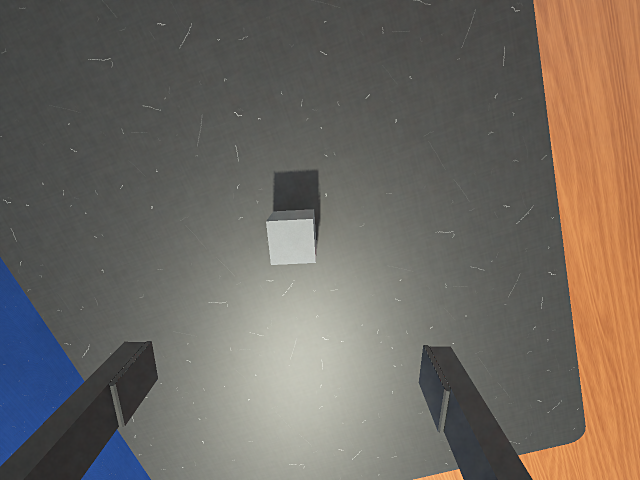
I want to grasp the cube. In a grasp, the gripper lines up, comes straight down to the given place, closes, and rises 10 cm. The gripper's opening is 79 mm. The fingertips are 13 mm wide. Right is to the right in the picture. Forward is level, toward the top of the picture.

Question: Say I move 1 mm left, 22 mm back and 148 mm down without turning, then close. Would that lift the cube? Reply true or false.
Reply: false

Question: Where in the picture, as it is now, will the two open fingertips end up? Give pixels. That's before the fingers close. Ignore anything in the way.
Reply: [256, 256] and [359, 257]

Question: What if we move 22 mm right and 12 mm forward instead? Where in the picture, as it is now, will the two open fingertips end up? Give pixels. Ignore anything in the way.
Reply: [224, 325] and [500, 329]

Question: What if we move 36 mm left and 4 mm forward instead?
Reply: [31, 347] and [297, 351]

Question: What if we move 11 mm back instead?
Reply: [161, 389] and [417, 393]

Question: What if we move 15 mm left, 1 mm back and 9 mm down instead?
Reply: [125, 343] and [366, 347]

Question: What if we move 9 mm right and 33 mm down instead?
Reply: [218, 305] and [417, 308]

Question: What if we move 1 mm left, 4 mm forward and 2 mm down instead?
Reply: [153, 344] and [417, 348]

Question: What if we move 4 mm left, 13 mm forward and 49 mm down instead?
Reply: [198, 260] and [381, 262]
